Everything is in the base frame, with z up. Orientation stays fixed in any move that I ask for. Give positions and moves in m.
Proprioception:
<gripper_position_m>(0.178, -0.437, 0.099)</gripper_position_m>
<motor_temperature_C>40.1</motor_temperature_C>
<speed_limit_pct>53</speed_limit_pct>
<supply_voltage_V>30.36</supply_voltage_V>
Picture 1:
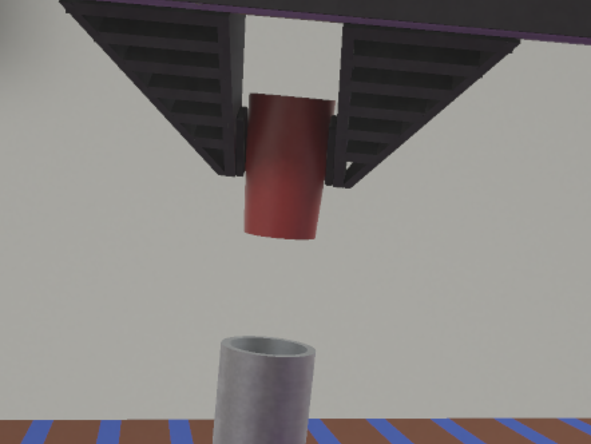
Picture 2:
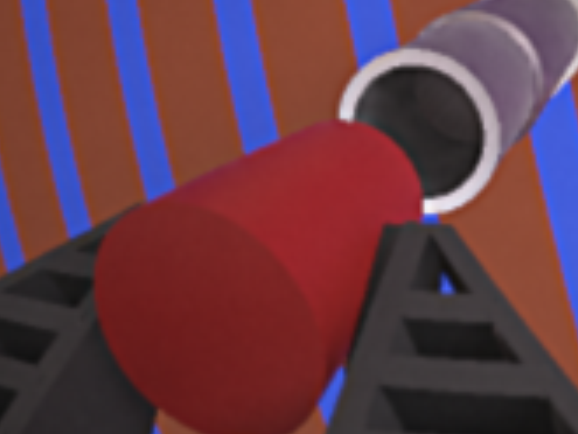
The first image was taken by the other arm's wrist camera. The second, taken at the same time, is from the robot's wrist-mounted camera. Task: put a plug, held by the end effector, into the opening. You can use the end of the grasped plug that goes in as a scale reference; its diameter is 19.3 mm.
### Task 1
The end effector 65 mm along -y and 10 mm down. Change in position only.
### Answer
(0.000, -0.065, -0.010)

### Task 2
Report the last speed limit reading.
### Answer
53%
